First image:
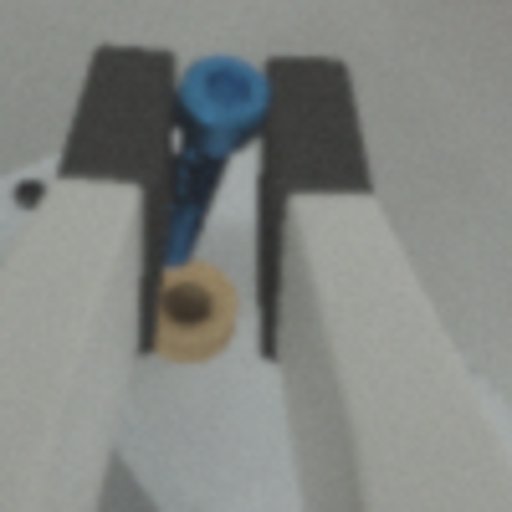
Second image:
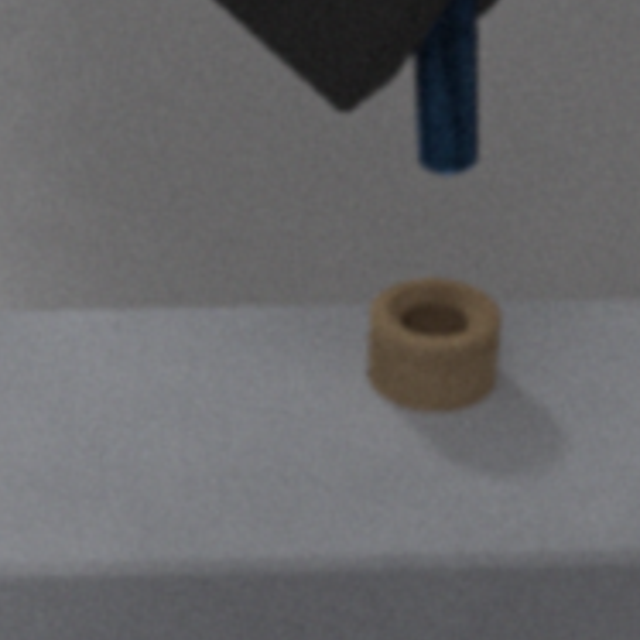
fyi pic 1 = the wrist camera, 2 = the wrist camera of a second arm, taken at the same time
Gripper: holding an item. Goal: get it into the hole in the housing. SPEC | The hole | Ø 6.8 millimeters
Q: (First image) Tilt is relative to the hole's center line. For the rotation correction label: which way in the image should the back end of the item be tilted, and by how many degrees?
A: Left, 9.4°
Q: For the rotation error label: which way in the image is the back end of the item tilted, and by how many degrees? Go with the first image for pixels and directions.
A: Right, 9.4°
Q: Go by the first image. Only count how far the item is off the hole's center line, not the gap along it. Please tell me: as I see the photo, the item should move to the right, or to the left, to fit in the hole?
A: To the right
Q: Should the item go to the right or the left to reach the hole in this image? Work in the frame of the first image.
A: The right
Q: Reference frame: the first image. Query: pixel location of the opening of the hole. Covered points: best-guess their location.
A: (188, 298)
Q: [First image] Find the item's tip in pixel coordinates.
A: (168, 250)
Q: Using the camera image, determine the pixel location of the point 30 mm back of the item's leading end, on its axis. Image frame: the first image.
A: (215, 121)
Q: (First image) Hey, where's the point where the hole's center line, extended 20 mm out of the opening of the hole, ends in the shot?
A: (189, 227)
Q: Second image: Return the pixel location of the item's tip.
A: (448, 158)
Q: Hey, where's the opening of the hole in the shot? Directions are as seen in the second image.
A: (435, 310)
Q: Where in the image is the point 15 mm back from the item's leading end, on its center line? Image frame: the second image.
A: (444, 20)
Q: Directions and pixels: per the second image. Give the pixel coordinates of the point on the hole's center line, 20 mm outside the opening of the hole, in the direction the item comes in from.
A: (447, 126)
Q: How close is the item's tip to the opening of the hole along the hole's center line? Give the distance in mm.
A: 15 mm
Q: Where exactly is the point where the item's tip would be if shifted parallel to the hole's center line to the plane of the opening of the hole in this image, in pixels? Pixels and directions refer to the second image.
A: (439, 296)
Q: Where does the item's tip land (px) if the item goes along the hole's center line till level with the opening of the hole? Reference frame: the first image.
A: (169, 303)
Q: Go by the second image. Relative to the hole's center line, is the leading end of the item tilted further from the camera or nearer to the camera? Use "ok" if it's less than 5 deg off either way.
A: further
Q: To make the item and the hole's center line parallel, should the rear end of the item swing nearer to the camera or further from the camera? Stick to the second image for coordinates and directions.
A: further
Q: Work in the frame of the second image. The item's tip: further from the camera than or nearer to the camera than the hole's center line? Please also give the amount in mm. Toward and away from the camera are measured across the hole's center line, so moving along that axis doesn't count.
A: further, 3 mm
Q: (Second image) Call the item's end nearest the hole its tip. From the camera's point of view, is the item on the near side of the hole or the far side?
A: The far side.
